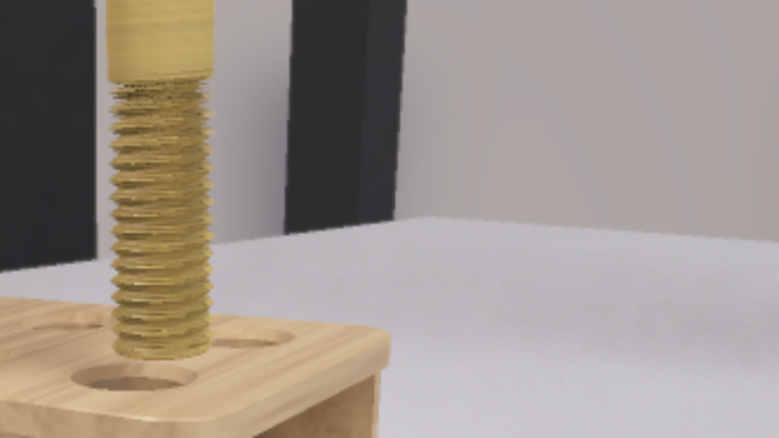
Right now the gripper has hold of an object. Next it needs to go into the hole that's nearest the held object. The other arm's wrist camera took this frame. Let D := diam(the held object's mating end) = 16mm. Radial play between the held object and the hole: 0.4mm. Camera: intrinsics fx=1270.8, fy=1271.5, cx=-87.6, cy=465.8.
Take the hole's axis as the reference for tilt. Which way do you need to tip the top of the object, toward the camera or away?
away

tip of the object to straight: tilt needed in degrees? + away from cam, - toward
-2°

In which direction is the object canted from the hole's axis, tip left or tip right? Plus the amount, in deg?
right, 1°

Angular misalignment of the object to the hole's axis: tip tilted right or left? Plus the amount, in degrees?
right, 1°

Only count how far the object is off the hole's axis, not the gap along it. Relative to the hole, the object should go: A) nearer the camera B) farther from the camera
B

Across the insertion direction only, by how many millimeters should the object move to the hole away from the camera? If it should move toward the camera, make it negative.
+6.4 mm

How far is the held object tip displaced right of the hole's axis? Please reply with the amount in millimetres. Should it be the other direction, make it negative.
+4.5

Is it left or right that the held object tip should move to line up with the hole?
left
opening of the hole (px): (133,376)
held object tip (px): (162,348)
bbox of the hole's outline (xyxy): [82, 365, 185, 388]
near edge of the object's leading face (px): (162,360)
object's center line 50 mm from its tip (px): (159,12)
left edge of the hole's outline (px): (82,376)
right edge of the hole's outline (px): (185,376)
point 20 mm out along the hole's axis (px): (134,254)
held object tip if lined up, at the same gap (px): (133,341)
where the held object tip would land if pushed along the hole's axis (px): (161,385)
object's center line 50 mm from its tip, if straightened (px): (165,12)
